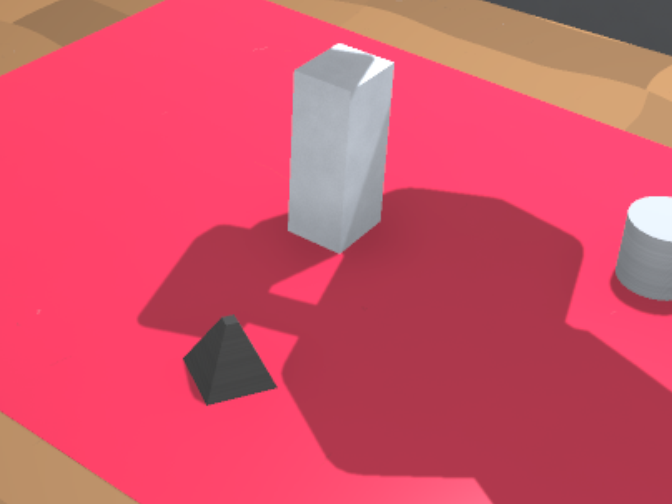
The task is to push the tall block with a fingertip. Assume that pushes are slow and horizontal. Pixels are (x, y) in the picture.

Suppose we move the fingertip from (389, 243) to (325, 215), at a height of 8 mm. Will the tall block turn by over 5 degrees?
Yes
